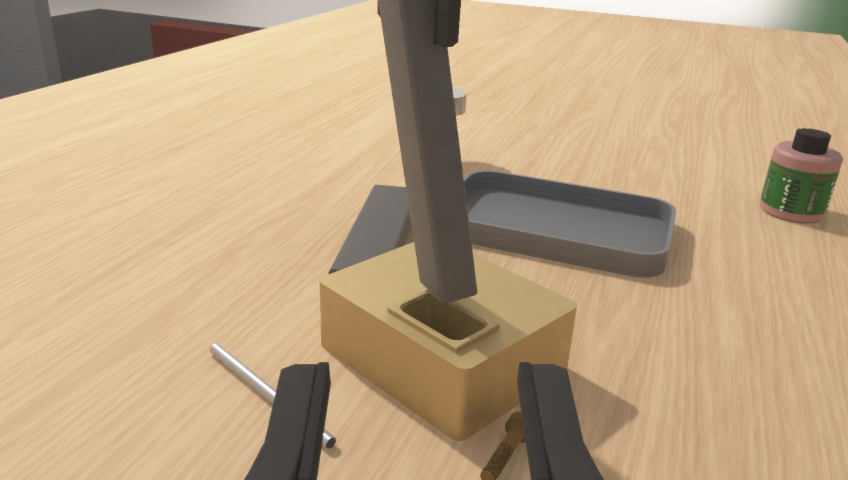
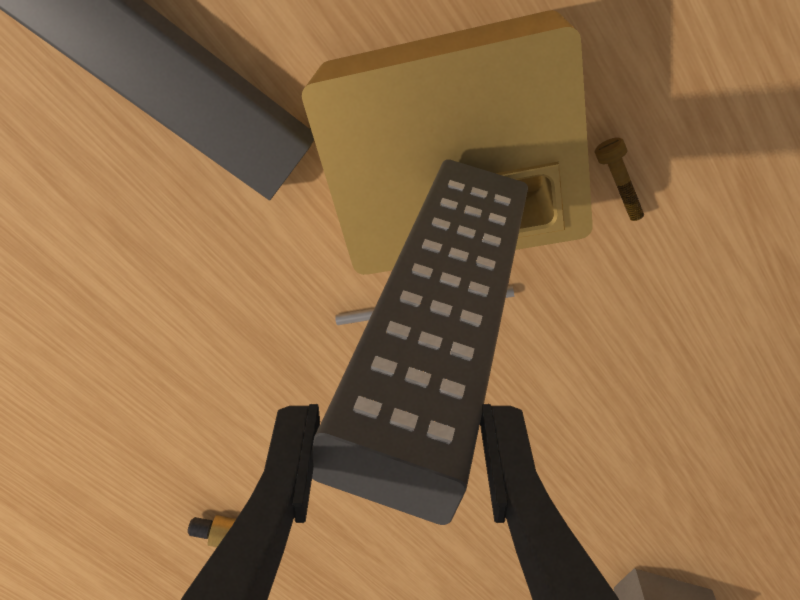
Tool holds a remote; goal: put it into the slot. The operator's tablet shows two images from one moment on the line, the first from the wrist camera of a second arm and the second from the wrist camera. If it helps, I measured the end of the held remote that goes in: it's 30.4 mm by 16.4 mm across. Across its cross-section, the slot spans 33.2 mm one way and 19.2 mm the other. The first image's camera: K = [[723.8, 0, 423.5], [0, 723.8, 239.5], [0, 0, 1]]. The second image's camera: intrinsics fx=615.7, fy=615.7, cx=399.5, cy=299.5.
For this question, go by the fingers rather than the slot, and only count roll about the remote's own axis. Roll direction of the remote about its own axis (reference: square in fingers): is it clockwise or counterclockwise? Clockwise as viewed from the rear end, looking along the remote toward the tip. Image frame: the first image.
clockwise
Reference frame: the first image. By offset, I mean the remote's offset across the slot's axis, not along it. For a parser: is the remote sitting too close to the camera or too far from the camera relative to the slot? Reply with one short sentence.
It is too far from the camera.
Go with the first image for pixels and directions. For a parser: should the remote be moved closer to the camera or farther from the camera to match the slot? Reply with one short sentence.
It should be moved closer to the camera.
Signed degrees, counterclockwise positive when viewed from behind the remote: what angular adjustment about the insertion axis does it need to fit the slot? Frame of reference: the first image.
+25
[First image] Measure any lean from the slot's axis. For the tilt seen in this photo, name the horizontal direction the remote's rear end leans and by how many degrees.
Left, 11°
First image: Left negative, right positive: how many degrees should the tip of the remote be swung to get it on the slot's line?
-11°
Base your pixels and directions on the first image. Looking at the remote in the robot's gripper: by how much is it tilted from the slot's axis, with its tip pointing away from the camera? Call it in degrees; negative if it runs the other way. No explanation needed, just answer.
-7
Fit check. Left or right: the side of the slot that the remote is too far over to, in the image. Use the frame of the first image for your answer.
Right
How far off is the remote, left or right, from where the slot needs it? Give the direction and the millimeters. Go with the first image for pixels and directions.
1.3 mm right
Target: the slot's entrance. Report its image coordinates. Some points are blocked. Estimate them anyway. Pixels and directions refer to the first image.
(443, 315)
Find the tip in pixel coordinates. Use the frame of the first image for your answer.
(447, 287)
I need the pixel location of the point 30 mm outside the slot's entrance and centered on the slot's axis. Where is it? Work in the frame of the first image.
(447, 250)
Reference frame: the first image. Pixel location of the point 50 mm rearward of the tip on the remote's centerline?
(432, 173)
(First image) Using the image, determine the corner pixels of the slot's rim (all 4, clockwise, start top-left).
(398, 307), (431, 292), (488, 323), (456, 341)
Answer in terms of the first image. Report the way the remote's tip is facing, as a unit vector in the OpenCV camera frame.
[0.14, 0.94, 0.32]
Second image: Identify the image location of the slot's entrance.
(506, 208)
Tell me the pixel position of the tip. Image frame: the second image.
(479, 190)
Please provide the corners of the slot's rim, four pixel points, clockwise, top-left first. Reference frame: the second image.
(456, 192), (550, 175), (555, 224), (465, 239)
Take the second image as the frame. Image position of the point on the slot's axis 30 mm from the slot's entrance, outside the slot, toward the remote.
(514, 247)
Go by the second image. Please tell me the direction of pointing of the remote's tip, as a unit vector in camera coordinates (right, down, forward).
[0.25, -0.60, 0.76]
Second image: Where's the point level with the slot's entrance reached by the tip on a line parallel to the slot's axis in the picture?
(479, 184)
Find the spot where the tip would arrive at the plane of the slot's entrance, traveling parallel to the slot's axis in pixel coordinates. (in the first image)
(447, 298)
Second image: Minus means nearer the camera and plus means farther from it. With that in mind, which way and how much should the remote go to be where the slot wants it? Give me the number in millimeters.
+11.1 mm
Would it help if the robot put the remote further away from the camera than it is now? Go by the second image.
Yes
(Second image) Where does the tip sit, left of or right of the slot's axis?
left
